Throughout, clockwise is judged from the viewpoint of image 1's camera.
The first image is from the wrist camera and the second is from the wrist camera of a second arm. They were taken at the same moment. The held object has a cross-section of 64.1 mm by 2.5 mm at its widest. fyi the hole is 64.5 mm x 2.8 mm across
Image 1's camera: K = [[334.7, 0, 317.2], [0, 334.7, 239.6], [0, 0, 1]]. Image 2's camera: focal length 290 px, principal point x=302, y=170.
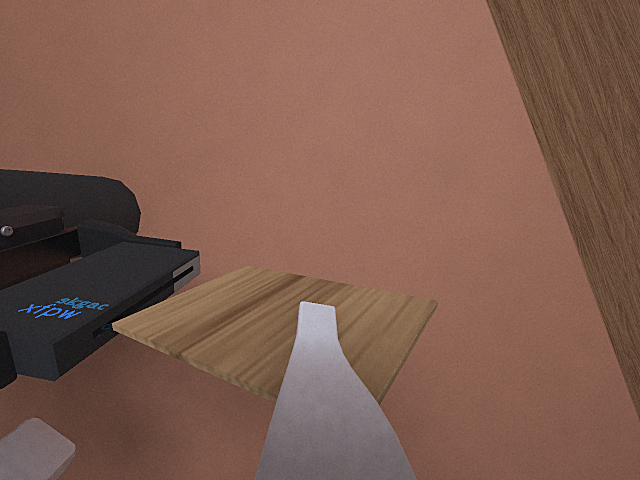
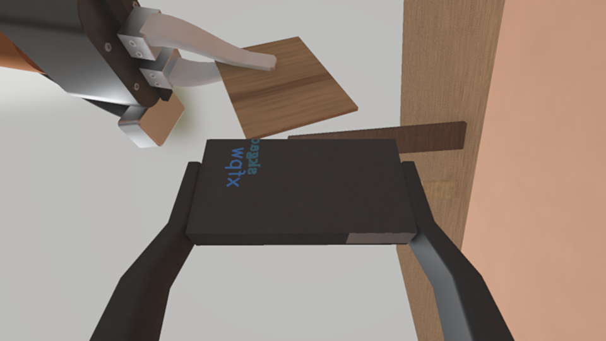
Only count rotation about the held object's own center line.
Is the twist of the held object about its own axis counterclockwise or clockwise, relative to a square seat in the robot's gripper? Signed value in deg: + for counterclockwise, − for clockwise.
3

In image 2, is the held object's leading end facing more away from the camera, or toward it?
Toward

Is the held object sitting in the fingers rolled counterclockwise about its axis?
Yes

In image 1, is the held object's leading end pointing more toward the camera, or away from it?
Away
